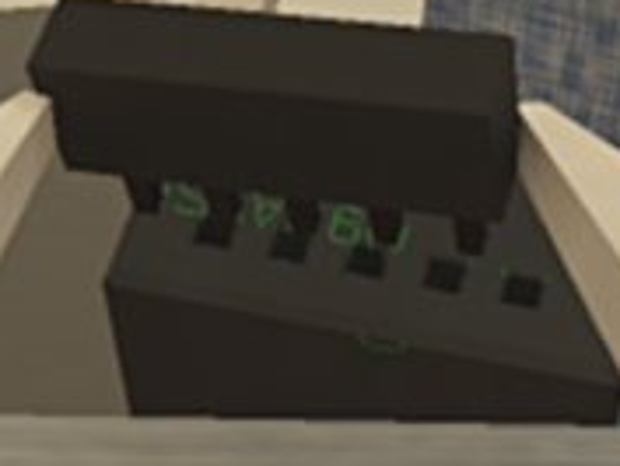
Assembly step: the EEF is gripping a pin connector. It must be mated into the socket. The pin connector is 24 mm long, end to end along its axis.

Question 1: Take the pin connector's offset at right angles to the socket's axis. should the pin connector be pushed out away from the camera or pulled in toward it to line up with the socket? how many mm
pushed out away from the camera, 4.7 mm
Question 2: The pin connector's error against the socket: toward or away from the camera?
Toward
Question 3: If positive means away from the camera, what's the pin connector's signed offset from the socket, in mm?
-4.7 mm
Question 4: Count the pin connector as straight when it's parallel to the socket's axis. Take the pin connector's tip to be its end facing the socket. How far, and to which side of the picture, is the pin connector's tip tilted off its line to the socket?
7° to the right
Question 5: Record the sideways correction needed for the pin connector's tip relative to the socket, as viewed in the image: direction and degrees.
Left, 7°
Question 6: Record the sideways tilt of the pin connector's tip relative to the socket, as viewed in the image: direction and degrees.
Right, 7°
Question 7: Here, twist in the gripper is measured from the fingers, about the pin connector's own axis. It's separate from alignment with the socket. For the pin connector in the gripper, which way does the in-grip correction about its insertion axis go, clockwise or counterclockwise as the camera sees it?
counterclockwise
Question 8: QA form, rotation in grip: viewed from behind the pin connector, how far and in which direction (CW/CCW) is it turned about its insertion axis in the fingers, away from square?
15° CW
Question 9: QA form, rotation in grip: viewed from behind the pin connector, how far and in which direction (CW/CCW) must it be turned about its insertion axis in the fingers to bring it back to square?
15° CCW
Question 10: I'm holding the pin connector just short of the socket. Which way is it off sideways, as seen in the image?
Left.
